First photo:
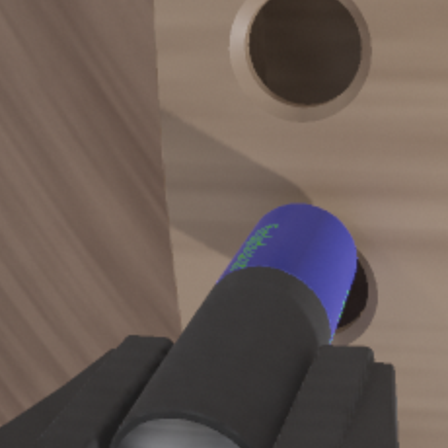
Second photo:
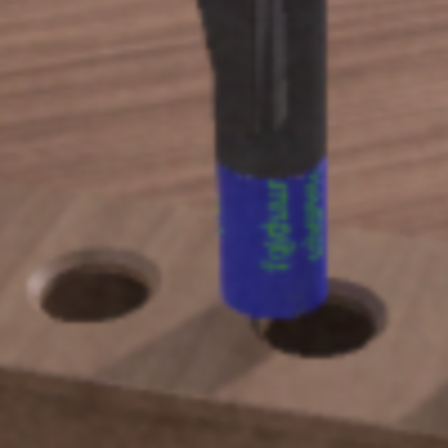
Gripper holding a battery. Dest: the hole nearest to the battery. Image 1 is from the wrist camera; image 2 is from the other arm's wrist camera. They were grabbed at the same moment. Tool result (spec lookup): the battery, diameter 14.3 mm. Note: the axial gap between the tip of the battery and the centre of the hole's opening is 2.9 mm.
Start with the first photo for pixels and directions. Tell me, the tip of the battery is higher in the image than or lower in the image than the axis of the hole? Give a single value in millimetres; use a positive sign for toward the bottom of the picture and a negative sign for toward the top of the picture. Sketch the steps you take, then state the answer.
Leading end at [302, 254], hole at [310, 290]
Gap along the axis ≈ 2.9 mm
Pushed straight in, it lands at [308, 246]
Its miss has a component of 43.9 px toward the top of the picture
Scale that way ≈ 6.97 px/mm
Offset = 43.9 / 6.97 = 6.3 mm
Final answer: -6.3
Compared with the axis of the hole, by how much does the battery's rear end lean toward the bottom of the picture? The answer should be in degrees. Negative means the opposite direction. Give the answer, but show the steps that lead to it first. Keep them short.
Leading end at [302, 254]
30 mm back along its center line: [246, 367]
If it were straight, that would be at [232, 365]
The difference has a component of 1.1 px toward the bottom of the picture
At about 8.94 px/mm, that's 1.1 / 8.94 = 0.1 mm
Its rear end leans asin(0.1 / 30) = 0° that way
Final answer: 0
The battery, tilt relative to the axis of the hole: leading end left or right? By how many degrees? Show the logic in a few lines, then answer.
Leading end at [302, 254]
30 mm back along its center line: [246, 367]
If it were straight, that would be at [232, 365]
The difference has a component of 12.8 px right
At about 9.49 px/mm, that's 12.8 / 9.49 = 1.3 mm
Its rear end leans asin(1.3 / 30) = 2° that way, so its leading end points left
Final answer: 2 deg left
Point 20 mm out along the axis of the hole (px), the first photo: [271, 360]
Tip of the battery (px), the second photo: [274, 292]
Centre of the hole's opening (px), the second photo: [319, 316]
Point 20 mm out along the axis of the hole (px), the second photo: [316, 188]
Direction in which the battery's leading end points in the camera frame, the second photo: [-0.02, 0.89, 0.45]
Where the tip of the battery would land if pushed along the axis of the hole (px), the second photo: [274, 309]
